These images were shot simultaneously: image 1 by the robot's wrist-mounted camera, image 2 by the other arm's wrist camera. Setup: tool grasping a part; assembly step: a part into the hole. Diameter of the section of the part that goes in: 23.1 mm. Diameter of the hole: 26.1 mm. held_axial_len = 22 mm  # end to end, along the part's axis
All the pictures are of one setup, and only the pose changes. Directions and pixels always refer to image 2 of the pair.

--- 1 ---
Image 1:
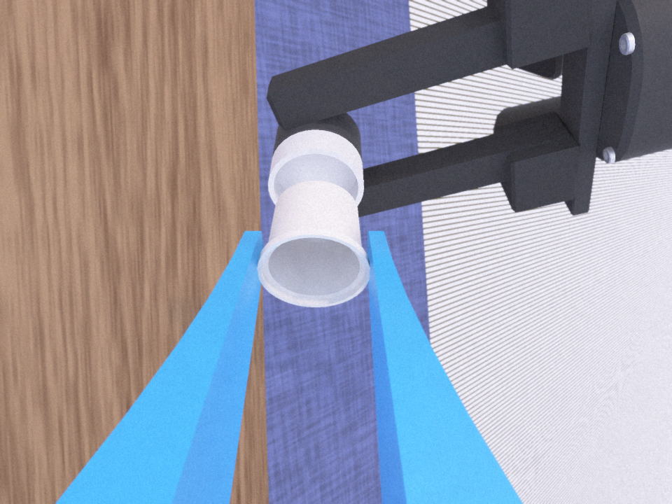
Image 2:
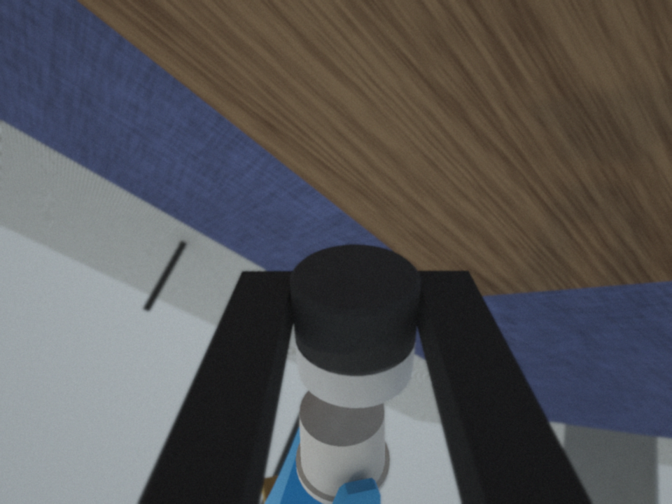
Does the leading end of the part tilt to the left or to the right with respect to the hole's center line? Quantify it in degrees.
0°
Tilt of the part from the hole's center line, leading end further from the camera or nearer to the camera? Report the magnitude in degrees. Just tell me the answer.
0°
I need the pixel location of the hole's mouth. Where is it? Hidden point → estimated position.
[354, 361]

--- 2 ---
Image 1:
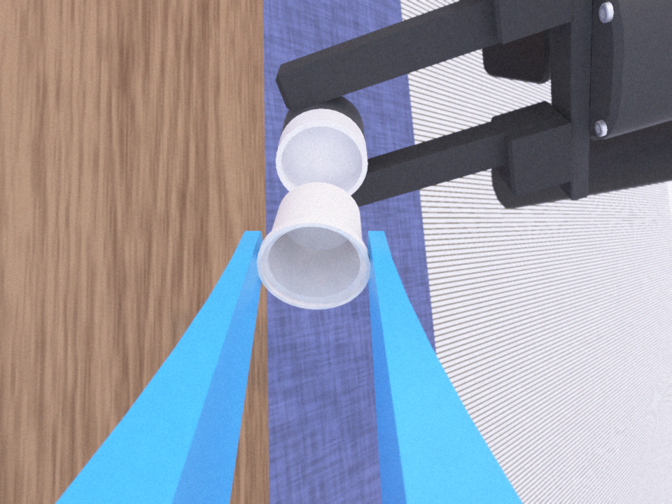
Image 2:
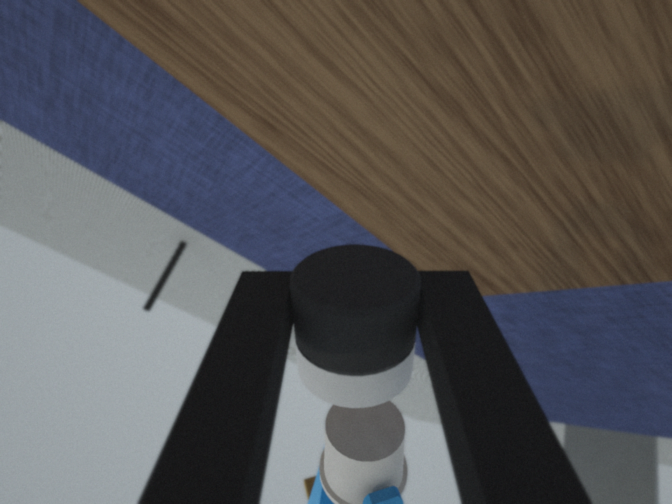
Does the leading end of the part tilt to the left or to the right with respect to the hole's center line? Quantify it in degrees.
Right, 1°
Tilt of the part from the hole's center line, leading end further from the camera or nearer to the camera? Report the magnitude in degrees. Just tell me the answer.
Nearer, 2°
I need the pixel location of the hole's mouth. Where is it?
[354, 361]

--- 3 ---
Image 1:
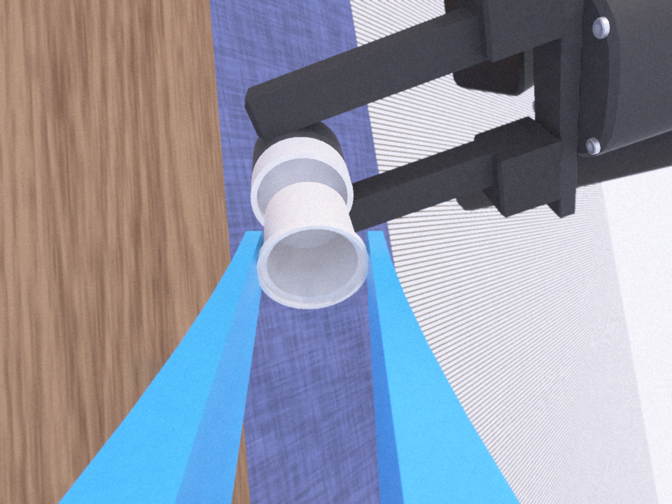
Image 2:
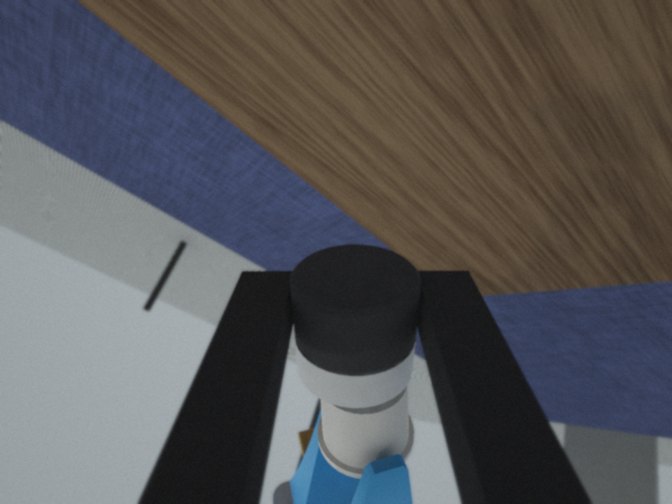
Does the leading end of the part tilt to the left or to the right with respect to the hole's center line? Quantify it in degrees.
Left, 3°
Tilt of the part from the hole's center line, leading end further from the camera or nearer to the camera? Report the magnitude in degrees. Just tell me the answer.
0°
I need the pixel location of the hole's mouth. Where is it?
[354, 361]

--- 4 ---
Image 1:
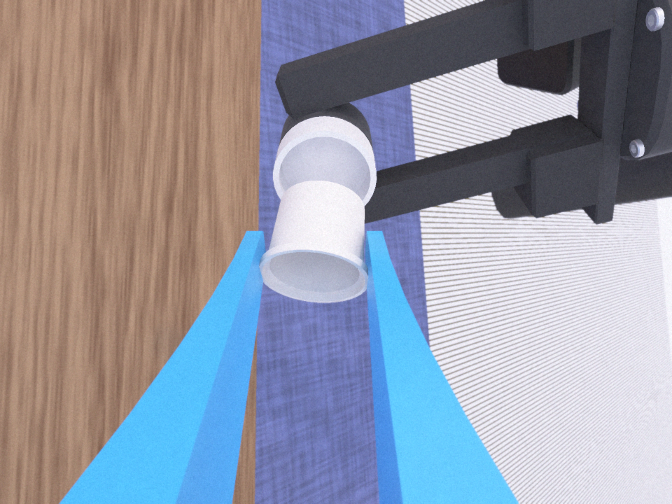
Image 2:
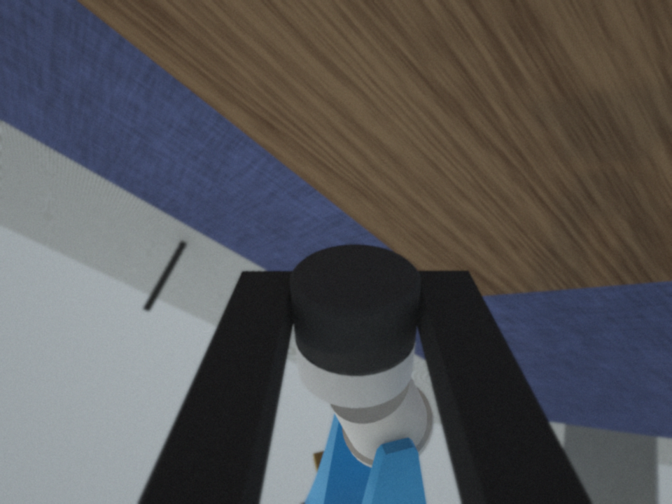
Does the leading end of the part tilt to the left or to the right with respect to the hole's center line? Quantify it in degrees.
Left, 17°
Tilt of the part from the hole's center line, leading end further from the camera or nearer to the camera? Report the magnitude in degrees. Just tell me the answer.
Nearer, 11°
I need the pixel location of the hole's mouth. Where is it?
[354, 361]

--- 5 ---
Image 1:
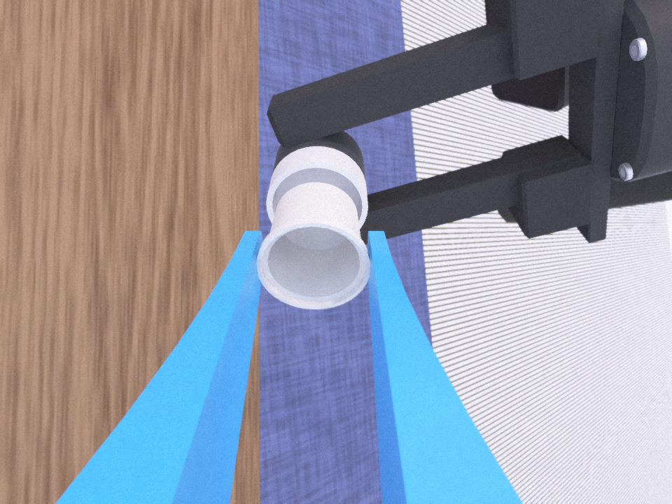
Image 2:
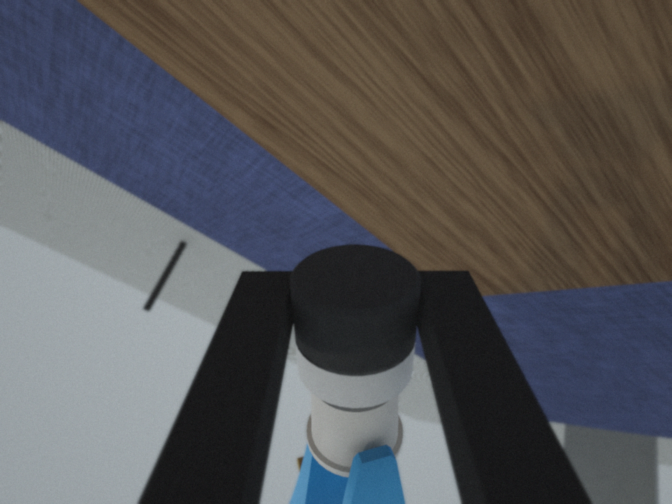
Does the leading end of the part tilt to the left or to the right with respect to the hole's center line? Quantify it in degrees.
0°
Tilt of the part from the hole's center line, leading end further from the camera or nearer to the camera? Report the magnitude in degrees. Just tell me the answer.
0°
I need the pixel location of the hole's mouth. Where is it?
[354, 361]

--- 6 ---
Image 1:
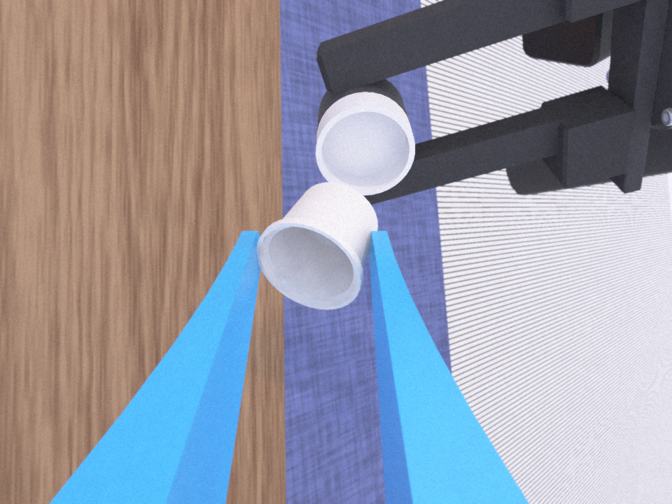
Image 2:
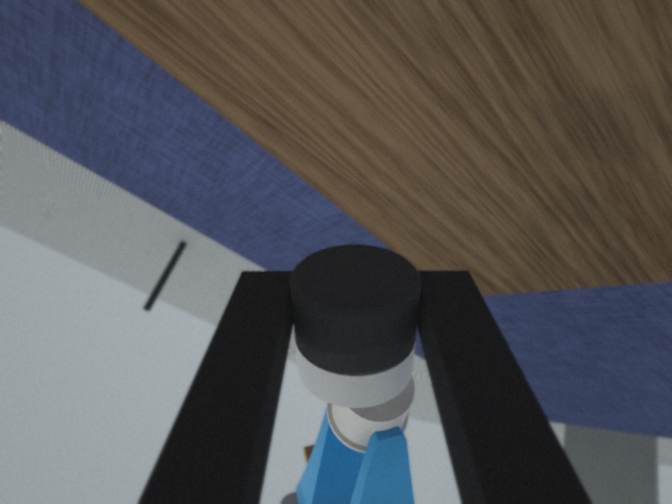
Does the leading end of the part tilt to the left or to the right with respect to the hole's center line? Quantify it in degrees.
Right, 7°
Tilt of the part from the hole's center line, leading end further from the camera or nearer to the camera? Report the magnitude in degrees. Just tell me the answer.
Nearer, 19°
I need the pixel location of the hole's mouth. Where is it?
[354, 361]
